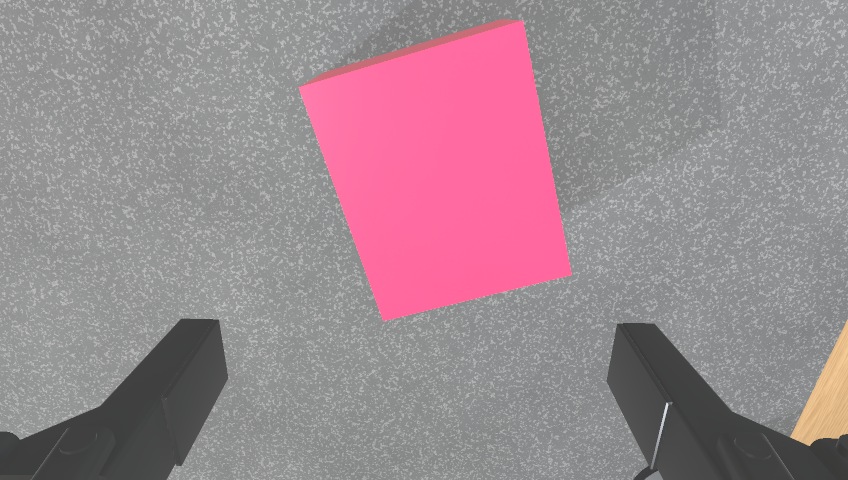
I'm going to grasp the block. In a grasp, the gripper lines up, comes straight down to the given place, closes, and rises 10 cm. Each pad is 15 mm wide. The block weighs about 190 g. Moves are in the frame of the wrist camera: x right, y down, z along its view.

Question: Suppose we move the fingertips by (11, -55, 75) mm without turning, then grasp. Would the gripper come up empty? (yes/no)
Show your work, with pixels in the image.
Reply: Open fingertips: (333, 152) and (566, 155)
Their height above the table: 9 mm
Way in: clear.
The fingers overlap it by 34 mm from their tips.
Width at the pads: 69 mm
Once gripped, the pads press on it about 15° from head-on.
Weight: about 190 g
Center of mass: (442, 168), 2 mm horizontally from the middle of where it's gripped
The pads can hold that.
Answer: no

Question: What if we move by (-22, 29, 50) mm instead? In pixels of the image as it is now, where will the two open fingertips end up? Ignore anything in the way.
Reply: (215, 410) and (484, 412)
